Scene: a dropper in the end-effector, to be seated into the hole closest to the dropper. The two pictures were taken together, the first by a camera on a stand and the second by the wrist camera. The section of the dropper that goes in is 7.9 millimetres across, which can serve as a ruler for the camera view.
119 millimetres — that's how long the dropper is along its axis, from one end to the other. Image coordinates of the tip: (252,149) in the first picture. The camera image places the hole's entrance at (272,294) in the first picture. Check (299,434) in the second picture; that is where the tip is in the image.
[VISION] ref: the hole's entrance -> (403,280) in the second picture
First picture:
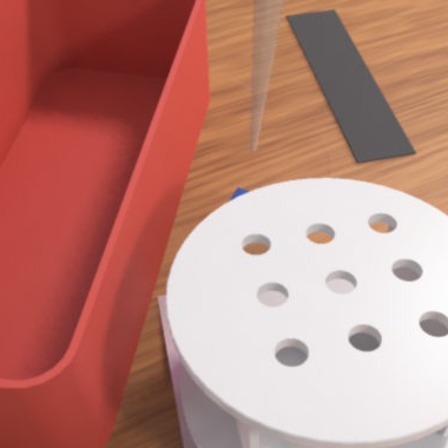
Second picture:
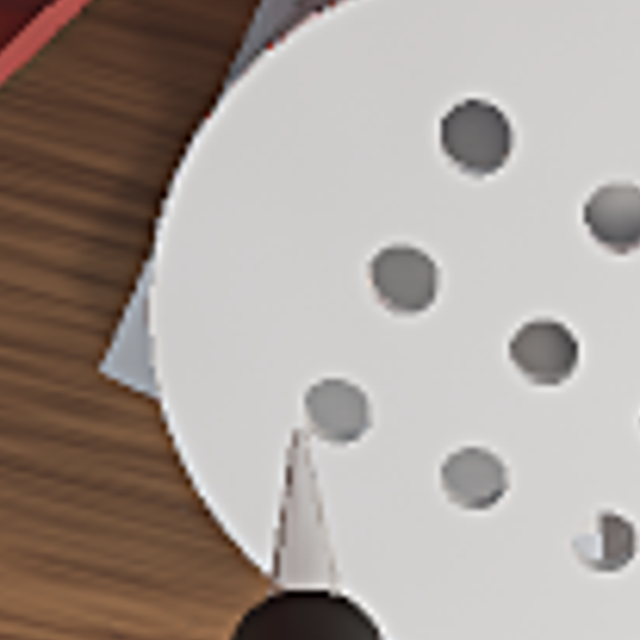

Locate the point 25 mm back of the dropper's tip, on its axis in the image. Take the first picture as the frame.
(263,47)
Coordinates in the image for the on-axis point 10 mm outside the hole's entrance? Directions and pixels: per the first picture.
(273,273)
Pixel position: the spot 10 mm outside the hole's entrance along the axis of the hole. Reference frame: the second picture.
(398,302)
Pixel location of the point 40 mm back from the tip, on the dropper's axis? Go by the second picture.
(305,598)
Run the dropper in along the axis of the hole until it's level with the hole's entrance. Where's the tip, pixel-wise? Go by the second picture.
(350,275)
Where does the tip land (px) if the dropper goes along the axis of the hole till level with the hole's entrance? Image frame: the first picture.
(253,305)
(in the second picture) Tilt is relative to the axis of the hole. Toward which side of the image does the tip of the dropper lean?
Left
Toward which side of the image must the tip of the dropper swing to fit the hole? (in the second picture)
Right
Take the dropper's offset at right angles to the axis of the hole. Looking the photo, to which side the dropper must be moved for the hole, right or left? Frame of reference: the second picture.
Right
